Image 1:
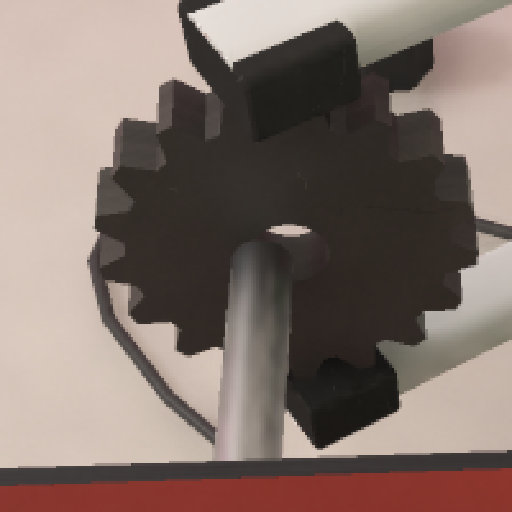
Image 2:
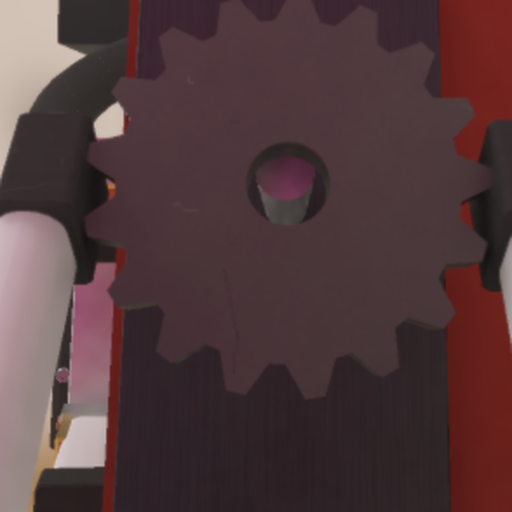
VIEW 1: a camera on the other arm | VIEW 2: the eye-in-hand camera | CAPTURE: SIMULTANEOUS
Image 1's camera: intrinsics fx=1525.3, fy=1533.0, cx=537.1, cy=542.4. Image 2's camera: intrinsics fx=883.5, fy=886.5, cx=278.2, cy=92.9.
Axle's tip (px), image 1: (263, 262)
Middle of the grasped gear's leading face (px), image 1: (290, 253)
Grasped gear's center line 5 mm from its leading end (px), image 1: (289, 228)
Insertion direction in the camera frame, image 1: [0.04, 0.83, -0.55]
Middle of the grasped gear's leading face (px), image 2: (287, 194)
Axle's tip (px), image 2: (285, 170)
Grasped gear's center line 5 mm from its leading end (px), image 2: (287, 188)
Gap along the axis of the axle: 2 mm
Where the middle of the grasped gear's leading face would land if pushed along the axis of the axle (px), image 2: (287, 195)
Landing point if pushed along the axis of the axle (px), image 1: (289, 263)

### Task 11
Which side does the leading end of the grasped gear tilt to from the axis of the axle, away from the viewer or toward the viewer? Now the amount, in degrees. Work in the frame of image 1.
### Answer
Toward, 1 deg

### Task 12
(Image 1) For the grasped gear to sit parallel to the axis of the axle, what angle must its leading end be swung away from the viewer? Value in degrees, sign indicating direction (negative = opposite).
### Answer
1

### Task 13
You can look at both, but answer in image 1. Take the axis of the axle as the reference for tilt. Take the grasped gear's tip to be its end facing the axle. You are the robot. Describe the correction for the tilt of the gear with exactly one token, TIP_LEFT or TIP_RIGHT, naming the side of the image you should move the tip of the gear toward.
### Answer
TIP_LEFT

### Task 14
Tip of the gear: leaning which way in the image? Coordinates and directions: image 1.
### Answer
Right
